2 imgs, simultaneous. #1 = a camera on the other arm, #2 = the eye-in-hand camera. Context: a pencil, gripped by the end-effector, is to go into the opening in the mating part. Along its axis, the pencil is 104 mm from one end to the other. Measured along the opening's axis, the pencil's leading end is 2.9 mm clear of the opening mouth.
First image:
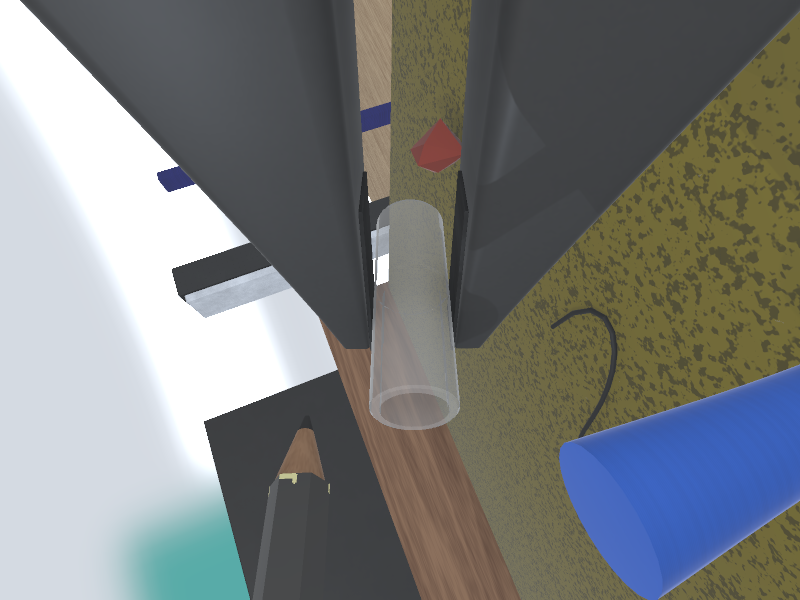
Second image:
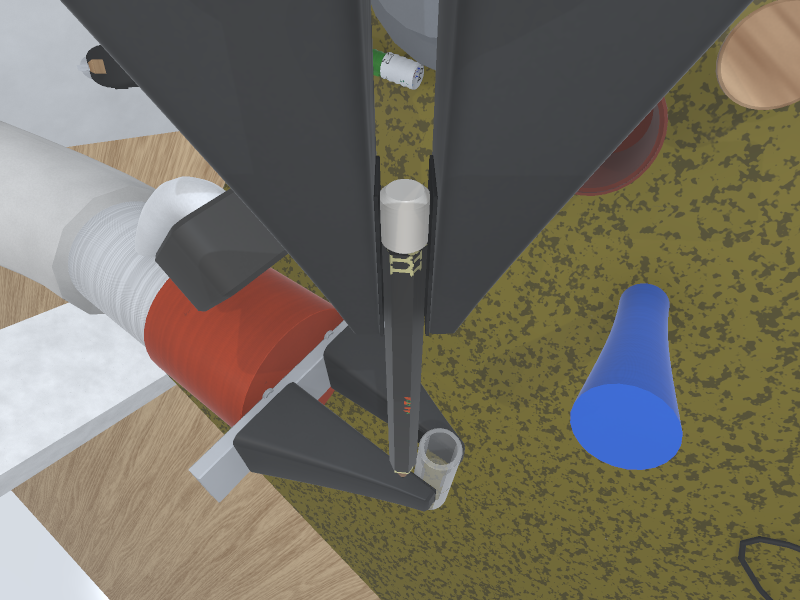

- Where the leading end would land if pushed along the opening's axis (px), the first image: (309, 399)
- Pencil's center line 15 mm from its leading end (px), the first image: (296, 521)
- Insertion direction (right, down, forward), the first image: [0.00, -0.76, 0.65]
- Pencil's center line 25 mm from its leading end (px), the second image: (403, 437)
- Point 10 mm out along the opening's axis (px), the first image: (416, 473)
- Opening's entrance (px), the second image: (440, 448)
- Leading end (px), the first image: (307, 416)
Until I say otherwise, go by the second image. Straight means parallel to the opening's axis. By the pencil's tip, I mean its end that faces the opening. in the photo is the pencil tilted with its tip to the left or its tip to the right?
right
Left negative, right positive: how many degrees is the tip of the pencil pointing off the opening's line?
3°
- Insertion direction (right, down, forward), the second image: [-0.04, 0.62, 0.78]
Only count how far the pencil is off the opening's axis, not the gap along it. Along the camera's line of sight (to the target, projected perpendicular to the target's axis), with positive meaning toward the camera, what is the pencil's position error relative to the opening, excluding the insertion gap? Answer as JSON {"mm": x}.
{"mm": 13.1}
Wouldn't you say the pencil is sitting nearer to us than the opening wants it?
Yes
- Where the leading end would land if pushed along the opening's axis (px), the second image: (402, 480)
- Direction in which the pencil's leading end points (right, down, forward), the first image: [-0.04, -0.70, 0.71]
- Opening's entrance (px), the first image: (414, 410)
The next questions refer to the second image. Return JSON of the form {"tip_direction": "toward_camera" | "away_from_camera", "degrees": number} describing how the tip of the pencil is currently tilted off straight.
{"tip_direction": "toward_camera", "degrees": 4}
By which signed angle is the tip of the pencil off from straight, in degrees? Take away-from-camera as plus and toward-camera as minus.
-4°
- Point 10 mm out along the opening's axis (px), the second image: (444, 435)
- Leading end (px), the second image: (402, 476)
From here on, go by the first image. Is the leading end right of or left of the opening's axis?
Left
